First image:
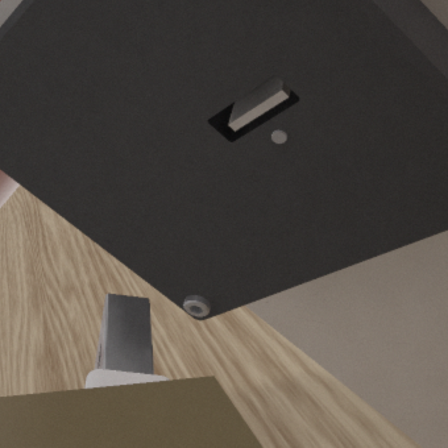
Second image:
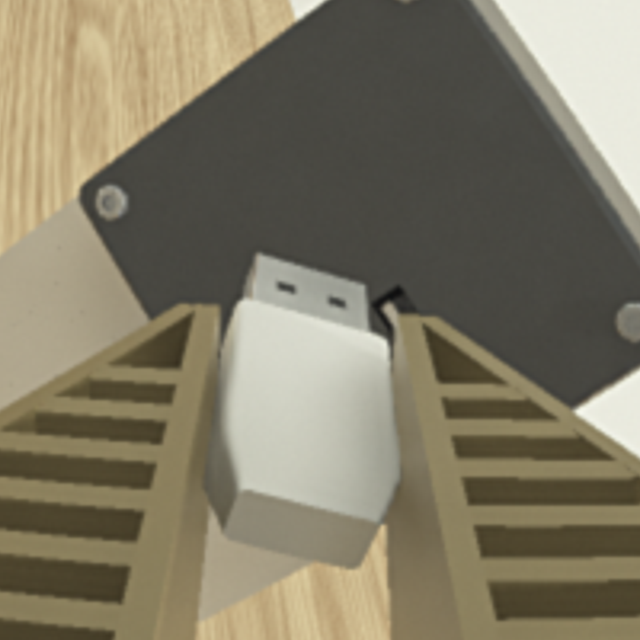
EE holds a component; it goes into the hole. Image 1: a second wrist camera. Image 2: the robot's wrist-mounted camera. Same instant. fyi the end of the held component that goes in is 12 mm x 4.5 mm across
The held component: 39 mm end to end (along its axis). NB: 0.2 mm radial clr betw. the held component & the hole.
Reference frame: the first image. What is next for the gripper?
Swing the component's tail end 14 deg to the left and 24 deg away from the viewer, pivoting on its leading end. Turn it 34 deg clockwise, as seen from its tail end. Shift the component 6.8 mm to the right and 8.1 mm toward the viewer. Then slide it straight in.
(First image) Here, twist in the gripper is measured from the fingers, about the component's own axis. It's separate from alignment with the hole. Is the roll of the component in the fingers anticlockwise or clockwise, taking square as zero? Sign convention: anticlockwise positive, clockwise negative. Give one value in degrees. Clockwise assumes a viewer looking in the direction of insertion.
-15
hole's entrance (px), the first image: (251, 110)
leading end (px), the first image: (120, 342)
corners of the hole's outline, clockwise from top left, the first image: (205, 121), (275, 74), (301, 99), (231, 143)
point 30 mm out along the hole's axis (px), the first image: (203, 301)
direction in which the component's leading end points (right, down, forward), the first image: [0.00, -0.36, 0.93]
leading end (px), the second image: (305, 286)
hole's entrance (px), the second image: (409, 332)
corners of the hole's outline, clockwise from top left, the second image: (369, 303), (399, 283), (450, 361), (420, 380)
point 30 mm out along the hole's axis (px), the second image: (354, 373)
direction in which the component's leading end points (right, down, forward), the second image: [0.02, -0.37, 0.93]
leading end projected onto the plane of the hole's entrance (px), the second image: (376, 260)
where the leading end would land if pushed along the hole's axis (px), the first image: (190, 139)
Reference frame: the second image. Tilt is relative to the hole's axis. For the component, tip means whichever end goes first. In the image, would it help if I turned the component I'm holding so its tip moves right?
Yes
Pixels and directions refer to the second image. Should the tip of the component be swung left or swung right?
It should be swung right.
